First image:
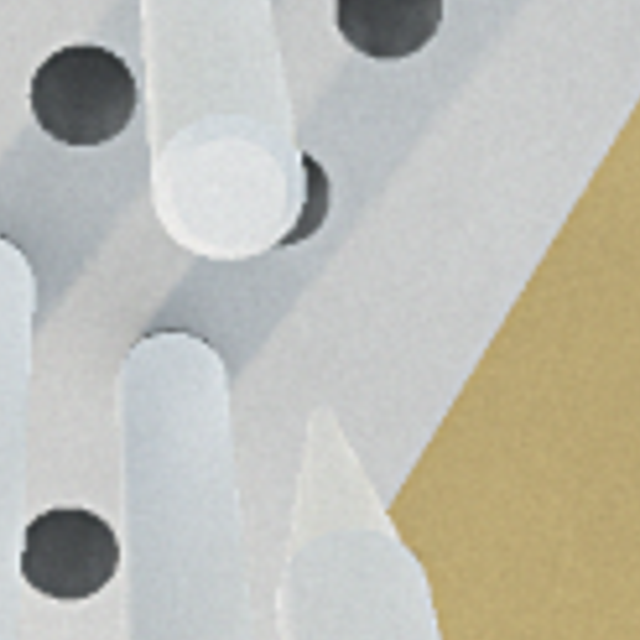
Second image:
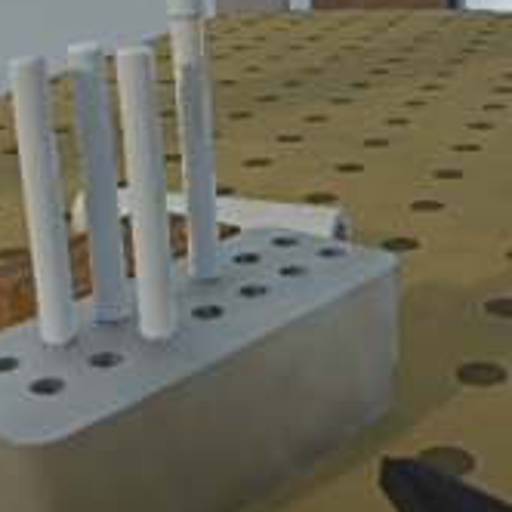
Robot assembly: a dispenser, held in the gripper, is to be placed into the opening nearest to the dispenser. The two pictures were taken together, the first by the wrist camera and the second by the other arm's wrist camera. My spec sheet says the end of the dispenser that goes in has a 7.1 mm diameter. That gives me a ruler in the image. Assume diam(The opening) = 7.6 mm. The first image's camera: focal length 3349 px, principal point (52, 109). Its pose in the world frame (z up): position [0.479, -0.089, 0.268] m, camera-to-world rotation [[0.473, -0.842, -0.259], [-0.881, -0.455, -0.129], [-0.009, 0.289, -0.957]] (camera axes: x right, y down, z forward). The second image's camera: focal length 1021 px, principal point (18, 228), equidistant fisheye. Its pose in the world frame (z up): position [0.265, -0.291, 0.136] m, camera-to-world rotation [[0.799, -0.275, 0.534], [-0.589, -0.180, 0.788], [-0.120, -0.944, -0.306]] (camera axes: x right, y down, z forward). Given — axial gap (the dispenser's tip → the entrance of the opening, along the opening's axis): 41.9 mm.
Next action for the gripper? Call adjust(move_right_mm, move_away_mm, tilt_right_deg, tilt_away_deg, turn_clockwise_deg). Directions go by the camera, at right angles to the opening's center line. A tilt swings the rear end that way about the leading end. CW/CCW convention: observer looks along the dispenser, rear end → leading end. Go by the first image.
adjust(-0.2, 0.0, 0, 2, 0)
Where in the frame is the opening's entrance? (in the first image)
(278, 196)
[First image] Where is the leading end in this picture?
(321, 418)
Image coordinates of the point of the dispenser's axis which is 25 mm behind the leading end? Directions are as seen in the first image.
(350, 585)
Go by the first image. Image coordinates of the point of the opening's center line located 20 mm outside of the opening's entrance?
(295, 292)
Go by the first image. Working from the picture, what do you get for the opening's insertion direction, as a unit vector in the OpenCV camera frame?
[0.01, -0.29, 0.96]
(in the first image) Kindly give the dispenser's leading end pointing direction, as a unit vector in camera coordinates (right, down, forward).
[0.02, -0.26, 0.97]
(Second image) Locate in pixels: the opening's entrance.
(207, 312)
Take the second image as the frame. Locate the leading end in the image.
(197, 136)
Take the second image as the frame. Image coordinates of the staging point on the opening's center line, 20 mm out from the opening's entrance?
(202, 230)
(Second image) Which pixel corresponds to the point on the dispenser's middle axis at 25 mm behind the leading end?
(187, 22)
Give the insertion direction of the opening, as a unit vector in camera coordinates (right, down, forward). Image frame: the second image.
[0.12, 0.94, 0.31]
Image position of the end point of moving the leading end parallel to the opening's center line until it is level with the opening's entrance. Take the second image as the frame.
(208, 312)
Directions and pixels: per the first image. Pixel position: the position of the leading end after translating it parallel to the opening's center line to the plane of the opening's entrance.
(281, 196)
